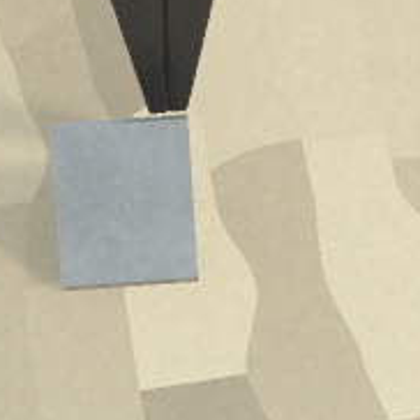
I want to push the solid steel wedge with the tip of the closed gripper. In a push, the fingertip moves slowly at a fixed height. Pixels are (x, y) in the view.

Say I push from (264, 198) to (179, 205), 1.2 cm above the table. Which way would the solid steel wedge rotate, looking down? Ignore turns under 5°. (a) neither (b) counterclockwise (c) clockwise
a
